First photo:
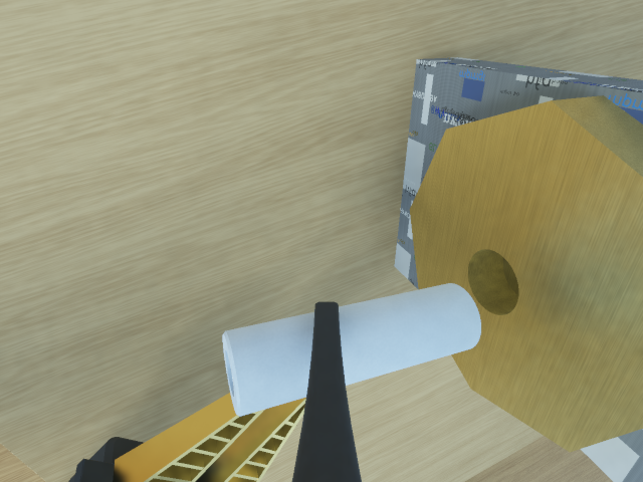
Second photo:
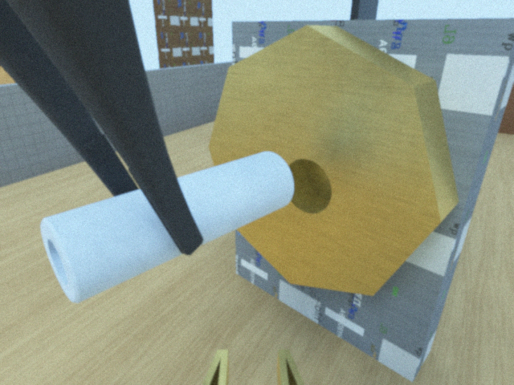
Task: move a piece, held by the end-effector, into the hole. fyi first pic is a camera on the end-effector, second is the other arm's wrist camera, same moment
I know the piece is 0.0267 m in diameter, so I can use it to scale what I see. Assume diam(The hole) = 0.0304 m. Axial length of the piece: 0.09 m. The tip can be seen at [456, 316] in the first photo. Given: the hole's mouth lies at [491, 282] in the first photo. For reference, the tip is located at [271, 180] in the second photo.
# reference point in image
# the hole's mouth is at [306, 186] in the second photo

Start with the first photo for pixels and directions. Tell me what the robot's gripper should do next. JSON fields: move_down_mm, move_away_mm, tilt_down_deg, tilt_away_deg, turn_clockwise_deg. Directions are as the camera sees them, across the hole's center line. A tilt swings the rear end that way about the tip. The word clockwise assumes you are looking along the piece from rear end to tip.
{"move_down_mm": -9.4, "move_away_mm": 8.6, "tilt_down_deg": 2, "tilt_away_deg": 2, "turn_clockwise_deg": 0}
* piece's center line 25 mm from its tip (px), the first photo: [403, 329]
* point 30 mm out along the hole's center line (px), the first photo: [436, 297]
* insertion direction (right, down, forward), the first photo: [0.93, -0.19, 0.32]
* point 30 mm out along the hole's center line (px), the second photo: [269, 205]
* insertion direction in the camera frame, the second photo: [0.67, -0.30, 0.67]
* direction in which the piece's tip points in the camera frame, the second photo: [0.72, -0.29, 0.64]
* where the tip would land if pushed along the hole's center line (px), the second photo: [308, 164]
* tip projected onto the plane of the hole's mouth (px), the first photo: [513, 298]
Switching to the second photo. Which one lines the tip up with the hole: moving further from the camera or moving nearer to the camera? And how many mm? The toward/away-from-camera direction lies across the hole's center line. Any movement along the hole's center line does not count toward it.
8 mm further
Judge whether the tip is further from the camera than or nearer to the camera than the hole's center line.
nearer
